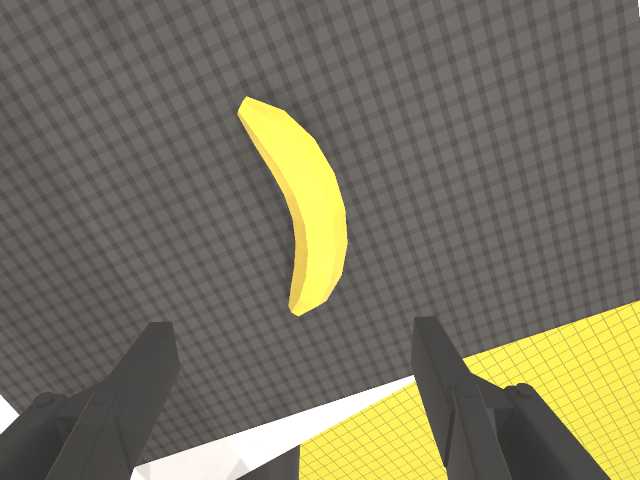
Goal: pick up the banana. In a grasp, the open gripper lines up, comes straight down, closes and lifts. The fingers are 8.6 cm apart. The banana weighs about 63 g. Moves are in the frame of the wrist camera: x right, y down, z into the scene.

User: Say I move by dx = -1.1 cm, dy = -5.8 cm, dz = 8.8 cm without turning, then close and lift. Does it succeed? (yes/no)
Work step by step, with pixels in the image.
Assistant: Open fingertips: [210, 206] and [358, 203]
Their height above the table: 0.9 cm
Way in: clear.
The fingers overlap it by 1.8 cm from their tips.
Width at the pads: 3.3 cm
Once gripped, the pads press on it head-on.
Weight: about 63 g
Center of mass: [307, 215], 0.7 cm horizontally from the middle of where it's gripped
The pads can hold that.
Answer: yes

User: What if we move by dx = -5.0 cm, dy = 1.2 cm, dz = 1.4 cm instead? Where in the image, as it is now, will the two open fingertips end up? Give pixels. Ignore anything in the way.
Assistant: [64, 366] and [279, 362]

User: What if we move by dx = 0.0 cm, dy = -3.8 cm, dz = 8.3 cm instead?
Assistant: [228, 241] and [379, 238]

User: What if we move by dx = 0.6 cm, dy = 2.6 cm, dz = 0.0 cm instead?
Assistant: [192, 417] and [428, 412]

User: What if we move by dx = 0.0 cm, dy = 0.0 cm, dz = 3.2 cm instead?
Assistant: [202, 327] and [395, 323]

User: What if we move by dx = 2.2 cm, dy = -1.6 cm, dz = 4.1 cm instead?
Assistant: [254, 290] and [438, 286]

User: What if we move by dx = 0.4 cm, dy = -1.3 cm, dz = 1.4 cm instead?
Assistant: [199, 305] and [415, 301]

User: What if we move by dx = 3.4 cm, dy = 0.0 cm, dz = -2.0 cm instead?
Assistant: [261, 362] and [532, 357]

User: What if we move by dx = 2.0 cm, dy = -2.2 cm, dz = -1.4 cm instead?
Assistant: [221, 291] and [482, 286]
